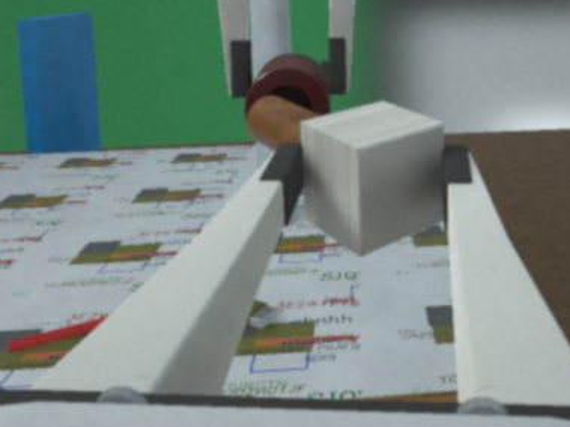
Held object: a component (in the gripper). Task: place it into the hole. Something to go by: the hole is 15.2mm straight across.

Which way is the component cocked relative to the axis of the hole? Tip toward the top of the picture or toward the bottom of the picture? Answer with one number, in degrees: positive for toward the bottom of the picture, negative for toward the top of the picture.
-2

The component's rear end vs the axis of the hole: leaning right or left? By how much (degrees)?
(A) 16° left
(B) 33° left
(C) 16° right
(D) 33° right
D

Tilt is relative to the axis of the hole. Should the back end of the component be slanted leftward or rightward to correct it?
It should be slanted leftward.
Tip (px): (268,119)
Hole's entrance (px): (287,109)
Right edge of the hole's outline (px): (312,109)
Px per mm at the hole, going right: 3.3

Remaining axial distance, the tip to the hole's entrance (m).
Hard to tell from nearly end-on: probably 0.0080 to 0.0280 m. A look from the side would settle it.
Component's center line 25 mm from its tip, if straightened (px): (258,145)
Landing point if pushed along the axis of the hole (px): (272,108)
